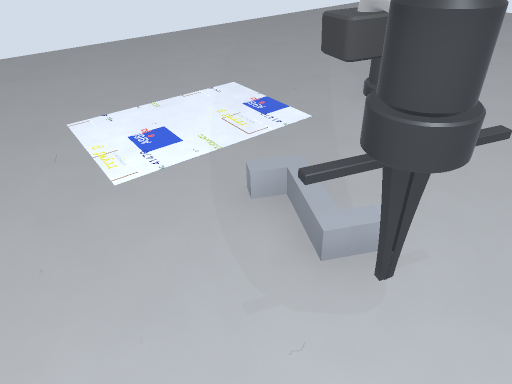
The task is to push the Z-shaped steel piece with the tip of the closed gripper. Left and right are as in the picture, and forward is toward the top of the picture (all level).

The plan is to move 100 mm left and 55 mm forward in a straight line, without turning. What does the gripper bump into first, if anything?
Nothing
